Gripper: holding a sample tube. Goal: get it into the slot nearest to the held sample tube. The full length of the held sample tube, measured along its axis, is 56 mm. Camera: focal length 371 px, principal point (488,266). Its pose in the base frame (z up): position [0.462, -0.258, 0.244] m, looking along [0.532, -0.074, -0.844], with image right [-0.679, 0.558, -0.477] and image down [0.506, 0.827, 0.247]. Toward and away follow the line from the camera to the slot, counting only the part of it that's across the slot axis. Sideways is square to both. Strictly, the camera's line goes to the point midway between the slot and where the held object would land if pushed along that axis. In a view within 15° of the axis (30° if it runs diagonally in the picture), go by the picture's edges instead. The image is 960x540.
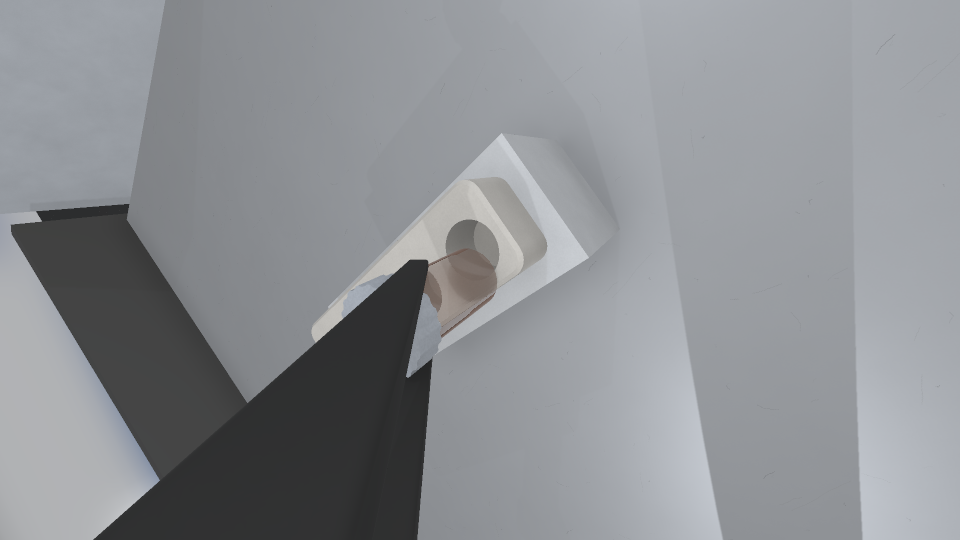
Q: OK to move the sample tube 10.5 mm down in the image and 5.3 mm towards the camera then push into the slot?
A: Not yet. That move goes the wrong way. Tilt the sample tube's rear end 2 deg up in the image, pivoting on its leading end. Move the sample tube 10.5 mm up in the image and 5.3 mm towards the camera. Then slide it straight in.
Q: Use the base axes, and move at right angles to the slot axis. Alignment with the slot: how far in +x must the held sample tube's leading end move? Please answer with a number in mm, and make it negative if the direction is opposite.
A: -7.1
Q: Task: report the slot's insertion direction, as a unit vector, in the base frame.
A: [0.00, 0.00, -1.00]
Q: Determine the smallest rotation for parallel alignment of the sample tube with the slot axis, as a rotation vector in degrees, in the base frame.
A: [2, -2, 0]
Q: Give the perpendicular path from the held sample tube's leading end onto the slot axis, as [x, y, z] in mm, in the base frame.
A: [-7.1, -9.3, 0.0]
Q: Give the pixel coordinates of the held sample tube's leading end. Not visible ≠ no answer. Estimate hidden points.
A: (471,277)
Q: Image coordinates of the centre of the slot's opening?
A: (471,250)
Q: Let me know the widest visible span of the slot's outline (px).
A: 62
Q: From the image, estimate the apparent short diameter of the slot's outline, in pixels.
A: 52
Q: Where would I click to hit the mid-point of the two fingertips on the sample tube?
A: (422,304)
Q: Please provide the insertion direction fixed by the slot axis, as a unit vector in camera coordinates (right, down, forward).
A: [0.48, -0.25, 0.84]
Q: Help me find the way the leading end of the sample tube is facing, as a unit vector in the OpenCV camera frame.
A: [0.48, -0.30, 0.82]
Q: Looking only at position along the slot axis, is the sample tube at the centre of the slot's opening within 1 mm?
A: Yes
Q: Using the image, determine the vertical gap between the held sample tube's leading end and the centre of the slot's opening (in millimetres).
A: 0.8
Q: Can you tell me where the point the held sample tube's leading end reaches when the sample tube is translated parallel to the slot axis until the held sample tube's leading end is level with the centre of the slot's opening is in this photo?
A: (472,276)
